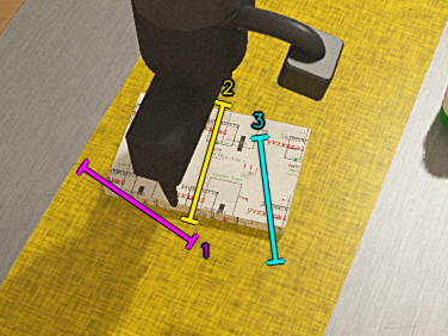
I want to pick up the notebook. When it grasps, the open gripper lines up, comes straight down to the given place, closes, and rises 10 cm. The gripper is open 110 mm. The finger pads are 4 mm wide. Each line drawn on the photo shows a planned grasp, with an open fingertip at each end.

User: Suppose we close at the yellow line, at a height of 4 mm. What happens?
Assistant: It's held firmly, and lifts cleanly.
